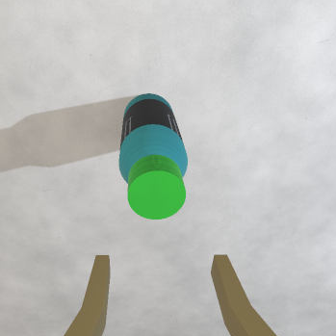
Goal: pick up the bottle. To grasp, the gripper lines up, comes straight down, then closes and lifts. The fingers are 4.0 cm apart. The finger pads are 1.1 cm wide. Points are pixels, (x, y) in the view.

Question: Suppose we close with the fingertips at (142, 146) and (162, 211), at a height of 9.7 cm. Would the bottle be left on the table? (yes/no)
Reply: no
